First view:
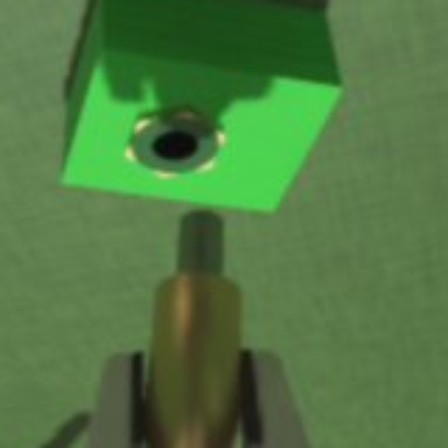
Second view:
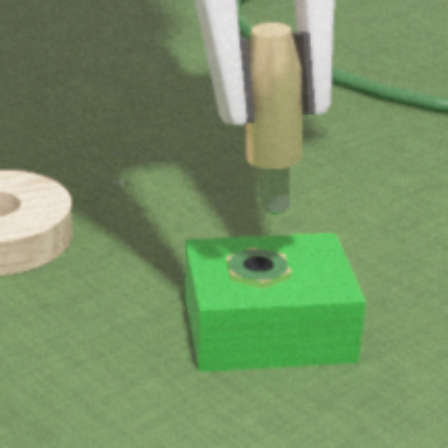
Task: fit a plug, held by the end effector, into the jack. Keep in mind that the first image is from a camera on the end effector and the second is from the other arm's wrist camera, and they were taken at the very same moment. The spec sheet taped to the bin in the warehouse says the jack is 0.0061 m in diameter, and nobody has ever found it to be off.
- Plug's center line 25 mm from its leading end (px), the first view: [192, 406]
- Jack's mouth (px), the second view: [258, 264]
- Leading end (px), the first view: [202, 217]
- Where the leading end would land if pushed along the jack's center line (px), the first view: [197, 145]
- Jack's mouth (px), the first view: [175, 145]
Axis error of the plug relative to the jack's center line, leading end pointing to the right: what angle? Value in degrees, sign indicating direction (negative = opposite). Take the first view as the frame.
+4
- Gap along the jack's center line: 11.4 mm
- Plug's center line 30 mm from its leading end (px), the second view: [271, 56]
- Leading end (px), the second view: [275, 209]
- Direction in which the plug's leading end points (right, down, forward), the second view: [0.03, 0.82, 0.56]
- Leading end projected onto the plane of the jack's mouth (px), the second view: [272, 262]
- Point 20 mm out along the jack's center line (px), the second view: [263, 169]
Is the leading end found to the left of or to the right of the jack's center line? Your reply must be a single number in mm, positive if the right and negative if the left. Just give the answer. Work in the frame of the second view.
+2.7
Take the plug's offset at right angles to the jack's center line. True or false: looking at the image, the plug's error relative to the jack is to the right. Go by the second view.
True
